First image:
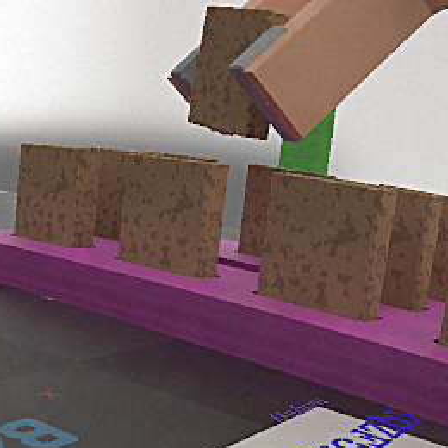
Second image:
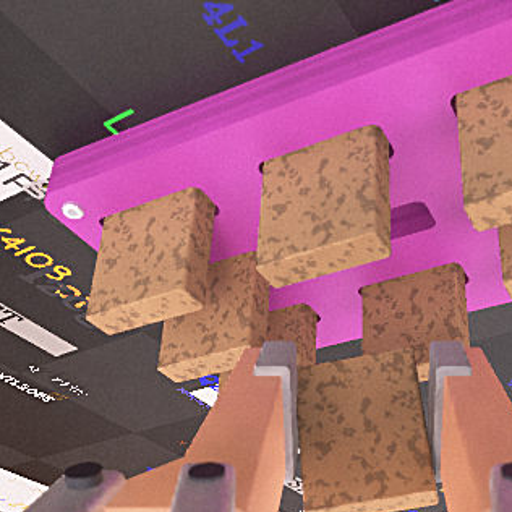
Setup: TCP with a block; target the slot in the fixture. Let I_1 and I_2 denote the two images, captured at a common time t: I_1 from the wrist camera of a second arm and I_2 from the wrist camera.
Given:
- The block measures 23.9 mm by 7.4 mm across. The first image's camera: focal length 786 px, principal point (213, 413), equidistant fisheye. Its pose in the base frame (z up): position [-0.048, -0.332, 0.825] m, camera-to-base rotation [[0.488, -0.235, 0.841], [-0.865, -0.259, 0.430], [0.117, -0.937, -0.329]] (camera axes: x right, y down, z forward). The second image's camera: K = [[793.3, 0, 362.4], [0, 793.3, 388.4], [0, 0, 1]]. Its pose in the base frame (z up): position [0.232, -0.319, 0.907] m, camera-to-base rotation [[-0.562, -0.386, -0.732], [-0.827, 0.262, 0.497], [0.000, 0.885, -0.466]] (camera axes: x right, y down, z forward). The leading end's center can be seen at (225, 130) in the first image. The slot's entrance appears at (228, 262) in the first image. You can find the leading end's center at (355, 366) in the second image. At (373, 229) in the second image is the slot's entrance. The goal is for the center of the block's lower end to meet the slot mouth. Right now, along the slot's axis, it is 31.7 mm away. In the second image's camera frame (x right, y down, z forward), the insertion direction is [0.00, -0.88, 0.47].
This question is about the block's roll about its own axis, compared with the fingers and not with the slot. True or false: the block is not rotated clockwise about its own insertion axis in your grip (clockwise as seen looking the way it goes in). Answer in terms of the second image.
True
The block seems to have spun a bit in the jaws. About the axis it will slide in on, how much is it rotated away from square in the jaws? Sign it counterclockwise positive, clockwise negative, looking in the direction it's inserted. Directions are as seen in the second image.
10°
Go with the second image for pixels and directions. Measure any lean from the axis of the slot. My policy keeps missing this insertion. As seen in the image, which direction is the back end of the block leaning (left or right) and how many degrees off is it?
Right, 6 degrees
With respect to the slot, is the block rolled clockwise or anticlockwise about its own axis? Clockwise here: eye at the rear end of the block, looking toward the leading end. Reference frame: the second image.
clockwise
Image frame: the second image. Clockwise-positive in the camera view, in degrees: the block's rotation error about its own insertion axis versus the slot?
15°
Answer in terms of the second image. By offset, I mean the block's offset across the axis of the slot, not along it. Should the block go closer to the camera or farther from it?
Closer
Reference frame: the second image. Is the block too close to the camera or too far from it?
Too far
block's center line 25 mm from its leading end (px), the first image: (243, 29)
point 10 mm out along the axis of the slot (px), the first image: (233, 221)
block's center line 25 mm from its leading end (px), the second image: (369, 484)
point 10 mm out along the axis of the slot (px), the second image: (374, 268)
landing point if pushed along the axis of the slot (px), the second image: (355, 238)
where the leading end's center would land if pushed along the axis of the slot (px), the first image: (210, 259)
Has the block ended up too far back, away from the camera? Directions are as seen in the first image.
Yes
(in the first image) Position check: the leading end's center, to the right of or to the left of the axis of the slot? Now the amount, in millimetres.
left, 4.3 mm
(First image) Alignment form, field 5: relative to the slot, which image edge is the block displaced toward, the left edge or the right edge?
Left edge
